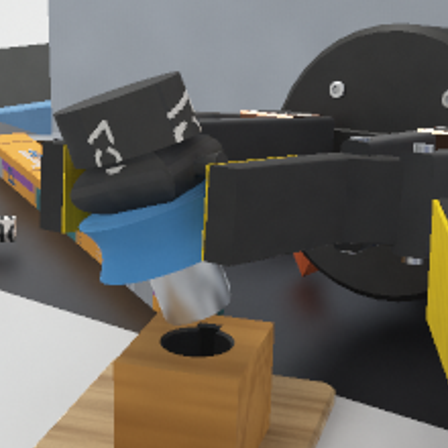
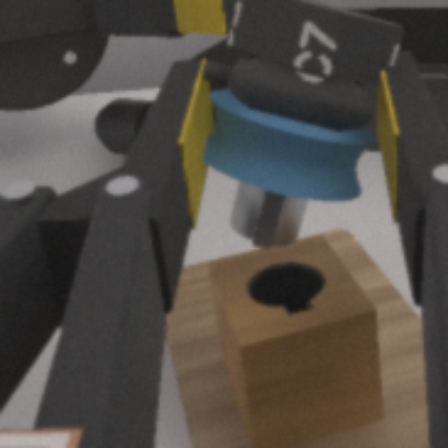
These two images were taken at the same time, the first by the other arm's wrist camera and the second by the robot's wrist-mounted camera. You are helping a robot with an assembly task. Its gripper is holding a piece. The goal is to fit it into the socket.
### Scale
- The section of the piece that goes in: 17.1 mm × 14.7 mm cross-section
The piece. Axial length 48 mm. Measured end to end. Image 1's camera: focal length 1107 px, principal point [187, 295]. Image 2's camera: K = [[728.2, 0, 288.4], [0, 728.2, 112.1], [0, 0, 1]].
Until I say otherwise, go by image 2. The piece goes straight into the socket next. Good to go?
Not yet. Tilt the piece's tail end 21° to the left and 7° toward the viewer, pivoting on its lower end. Turn it 19° anticlockwise, as seen from its tail end. Move the piece 3.3 mm to the right and 5.3 mm toward the viewer. Then guide it straight in.
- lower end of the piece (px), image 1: [199, 310]
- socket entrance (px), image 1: [197, 341]
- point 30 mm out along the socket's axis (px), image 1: [199, 209]
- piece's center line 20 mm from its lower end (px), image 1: [164, 222]
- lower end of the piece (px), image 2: [263, 231]
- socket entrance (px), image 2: [285, 283]
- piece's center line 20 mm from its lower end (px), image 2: [287, 140]
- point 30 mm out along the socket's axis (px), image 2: [269, 150]
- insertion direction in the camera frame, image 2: [0.10, 0.93, 0.34]
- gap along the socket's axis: 9.9 mm
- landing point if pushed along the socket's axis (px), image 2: [268, 272]
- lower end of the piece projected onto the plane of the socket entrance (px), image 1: [198, 353]
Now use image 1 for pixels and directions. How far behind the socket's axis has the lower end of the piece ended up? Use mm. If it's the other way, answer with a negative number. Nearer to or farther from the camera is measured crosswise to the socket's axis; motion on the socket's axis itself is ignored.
-6.2
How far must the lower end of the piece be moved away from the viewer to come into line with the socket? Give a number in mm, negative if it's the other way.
6.2
